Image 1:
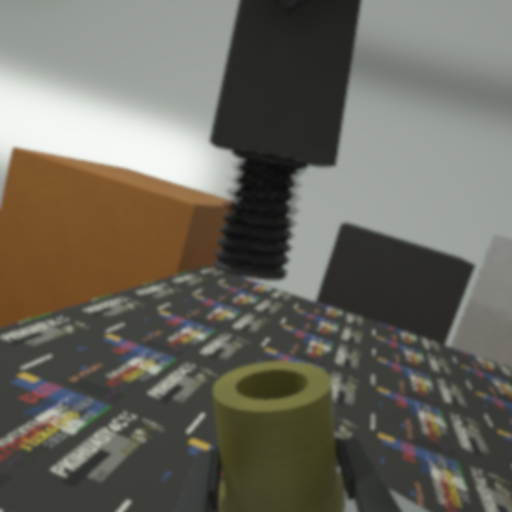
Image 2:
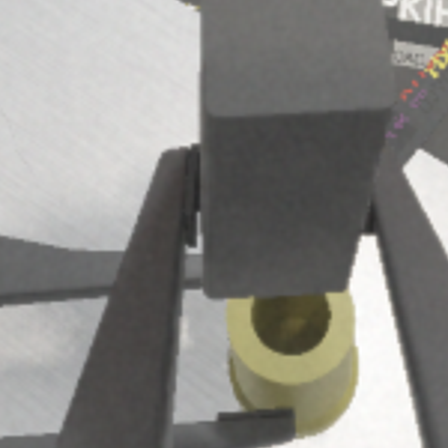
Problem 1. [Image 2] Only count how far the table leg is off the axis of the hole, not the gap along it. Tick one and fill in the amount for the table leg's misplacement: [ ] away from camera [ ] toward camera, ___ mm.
Away from camera, 3 mm
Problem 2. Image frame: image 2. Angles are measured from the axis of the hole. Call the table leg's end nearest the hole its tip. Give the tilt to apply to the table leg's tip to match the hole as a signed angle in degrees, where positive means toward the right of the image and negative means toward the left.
+2°
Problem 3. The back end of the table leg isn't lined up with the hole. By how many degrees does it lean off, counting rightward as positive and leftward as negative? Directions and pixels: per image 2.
+2°
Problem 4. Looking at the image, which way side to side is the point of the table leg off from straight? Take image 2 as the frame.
Left
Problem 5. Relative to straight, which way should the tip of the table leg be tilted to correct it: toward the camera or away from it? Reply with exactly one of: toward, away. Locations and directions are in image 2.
toward
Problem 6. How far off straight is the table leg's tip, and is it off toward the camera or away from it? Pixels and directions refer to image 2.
16°, away from the camera
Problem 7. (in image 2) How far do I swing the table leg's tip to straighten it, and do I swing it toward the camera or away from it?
16°, toward the camera
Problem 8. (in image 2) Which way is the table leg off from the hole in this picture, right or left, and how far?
Left, 3 mm
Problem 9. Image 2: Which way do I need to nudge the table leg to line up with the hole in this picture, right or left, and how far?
Right, 3 mm
